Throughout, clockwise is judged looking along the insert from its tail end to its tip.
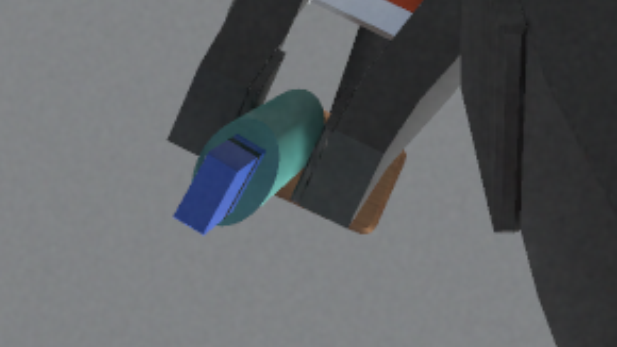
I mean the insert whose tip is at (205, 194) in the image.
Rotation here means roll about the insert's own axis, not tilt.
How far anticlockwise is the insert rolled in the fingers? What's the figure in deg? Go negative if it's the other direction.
4
